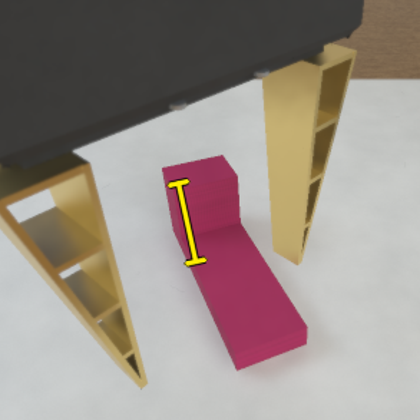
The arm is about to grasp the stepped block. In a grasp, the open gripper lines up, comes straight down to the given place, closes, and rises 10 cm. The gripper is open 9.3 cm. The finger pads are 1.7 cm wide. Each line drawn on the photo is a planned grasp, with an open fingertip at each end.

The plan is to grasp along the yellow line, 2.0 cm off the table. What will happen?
It's held firmly, and lifts cleanly.
